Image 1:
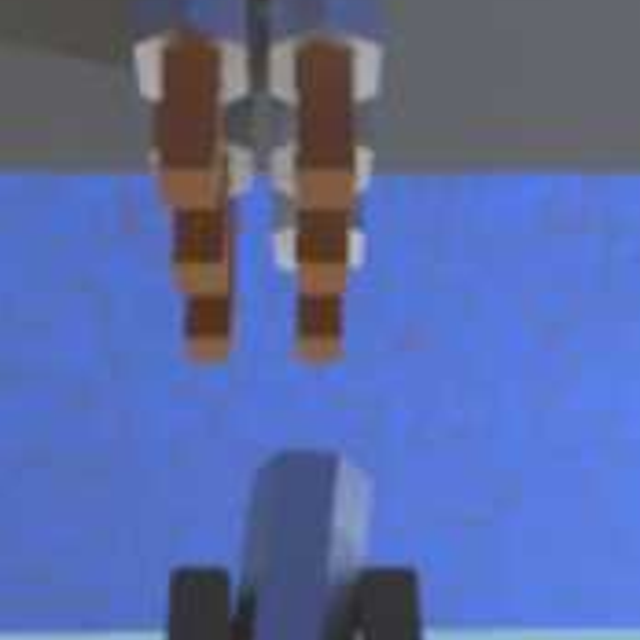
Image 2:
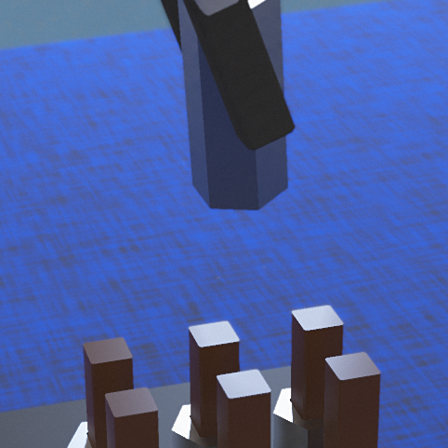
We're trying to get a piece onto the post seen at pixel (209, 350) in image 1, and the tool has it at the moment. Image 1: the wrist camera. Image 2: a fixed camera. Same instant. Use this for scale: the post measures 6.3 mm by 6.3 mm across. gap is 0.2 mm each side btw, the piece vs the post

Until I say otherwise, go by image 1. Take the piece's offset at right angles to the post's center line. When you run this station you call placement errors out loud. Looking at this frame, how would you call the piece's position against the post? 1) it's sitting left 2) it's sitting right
2
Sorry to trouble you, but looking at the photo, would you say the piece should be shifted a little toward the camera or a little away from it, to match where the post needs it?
away
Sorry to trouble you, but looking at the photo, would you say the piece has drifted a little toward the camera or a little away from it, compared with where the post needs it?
toward
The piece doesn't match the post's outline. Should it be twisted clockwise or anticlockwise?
anticlockwise
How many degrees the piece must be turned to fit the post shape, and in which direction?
26° counterclockwise
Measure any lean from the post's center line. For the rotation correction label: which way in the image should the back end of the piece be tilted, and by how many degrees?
Right, 6°
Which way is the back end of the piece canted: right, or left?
It's canted left.
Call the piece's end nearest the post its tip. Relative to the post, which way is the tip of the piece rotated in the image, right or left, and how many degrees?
Right, 6 degrees
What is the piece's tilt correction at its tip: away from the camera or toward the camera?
The tip needs 5° toward the camera.
